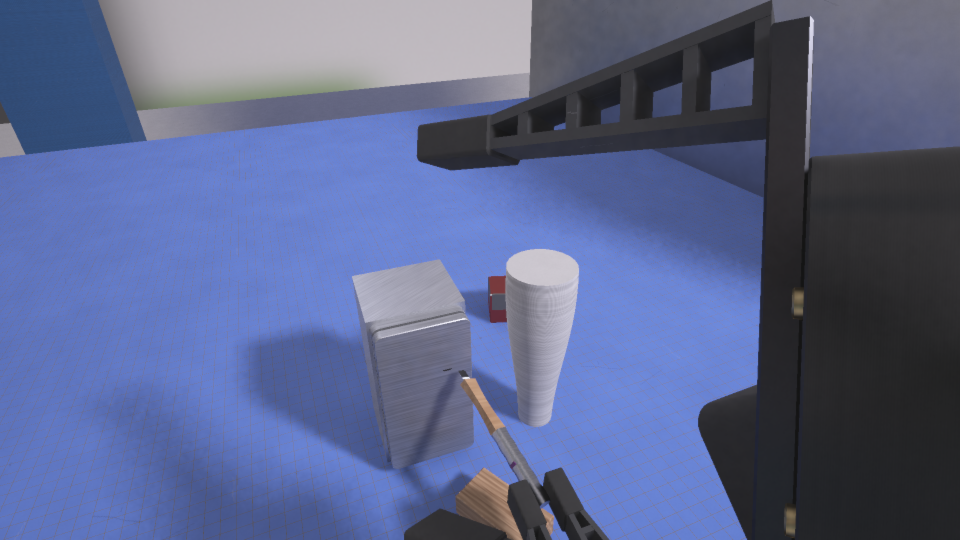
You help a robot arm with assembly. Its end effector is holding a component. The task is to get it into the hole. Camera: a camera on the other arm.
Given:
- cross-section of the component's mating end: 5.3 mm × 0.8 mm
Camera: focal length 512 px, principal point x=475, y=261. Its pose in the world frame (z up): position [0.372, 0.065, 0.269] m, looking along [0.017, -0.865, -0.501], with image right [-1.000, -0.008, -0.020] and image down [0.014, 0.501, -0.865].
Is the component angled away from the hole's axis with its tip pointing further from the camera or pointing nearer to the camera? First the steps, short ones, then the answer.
Tip at x=460, y=370
50 mm back along its center line: x=508, y=448
If it were straight, that would be at x=494, y=438
The difference has a component of 21.1 px further from the camera
At about 1.3 px/mm, that's 21.1 / 1.3 = 16.2 mm
Its back end leans asin(16.2 / 50) = 19° that way, so its tip points nearer to the camera
Answer: nearer
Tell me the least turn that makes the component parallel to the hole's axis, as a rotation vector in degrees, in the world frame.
[16, 6, -10]
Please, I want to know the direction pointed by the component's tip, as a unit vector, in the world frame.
[0.49, -0.82, 0.28]
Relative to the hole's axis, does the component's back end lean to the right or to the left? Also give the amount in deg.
right, 5°
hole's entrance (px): x=447, y=369
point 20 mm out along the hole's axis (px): x=458, y=394
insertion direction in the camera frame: [-0.34, -0.47, 0.82]
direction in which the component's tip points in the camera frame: [-0.49, -0.65, 0.58]
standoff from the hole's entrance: 3.5 mm
